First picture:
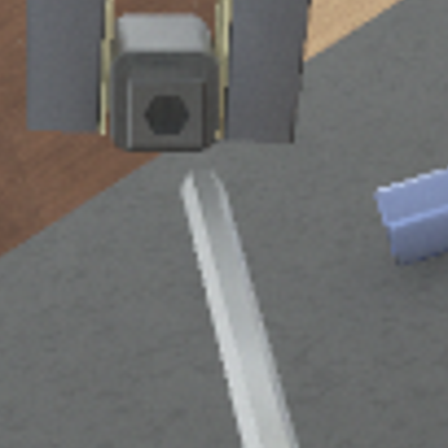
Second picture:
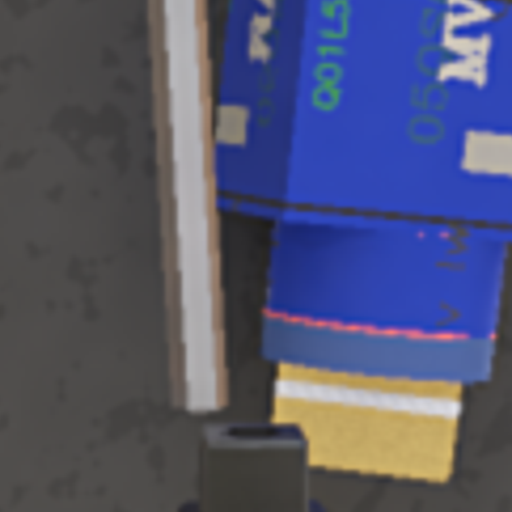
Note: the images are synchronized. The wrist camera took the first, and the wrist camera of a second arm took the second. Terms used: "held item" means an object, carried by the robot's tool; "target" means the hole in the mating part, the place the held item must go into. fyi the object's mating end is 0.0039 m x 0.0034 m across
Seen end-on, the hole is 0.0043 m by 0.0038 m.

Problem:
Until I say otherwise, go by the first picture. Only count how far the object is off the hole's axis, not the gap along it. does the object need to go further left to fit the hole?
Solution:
yes

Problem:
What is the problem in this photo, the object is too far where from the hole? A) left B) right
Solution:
B

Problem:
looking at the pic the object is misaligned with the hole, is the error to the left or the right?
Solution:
to the right

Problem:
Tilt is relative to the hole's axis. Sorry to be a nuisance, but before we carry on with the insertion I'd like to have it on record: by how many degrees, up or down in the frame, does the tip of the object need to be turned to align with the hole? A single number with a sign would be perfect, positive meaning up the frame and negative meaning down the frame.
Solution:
-6°

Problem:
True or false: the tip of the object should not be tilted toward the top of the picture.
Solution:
True

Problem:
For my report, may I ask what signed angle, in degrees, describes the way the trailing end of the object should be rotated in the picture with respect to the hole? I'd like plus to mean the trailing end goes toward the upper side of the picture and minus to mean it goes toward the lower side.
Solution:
+6°

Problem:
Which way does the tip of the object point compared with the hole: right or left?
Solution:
Left

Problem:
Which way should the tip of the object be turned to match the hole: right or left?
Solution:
Right

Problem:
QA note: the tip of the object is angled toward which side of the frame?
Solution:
Left

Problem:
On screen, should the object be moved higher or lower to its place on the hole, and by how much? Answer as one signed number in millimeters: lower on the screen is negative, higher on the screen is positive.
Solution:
+6.6 mm

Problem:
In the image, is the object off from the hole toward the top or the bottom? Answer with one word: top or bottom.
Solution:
bottom

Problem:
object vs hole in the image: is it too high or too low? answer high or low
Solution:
low
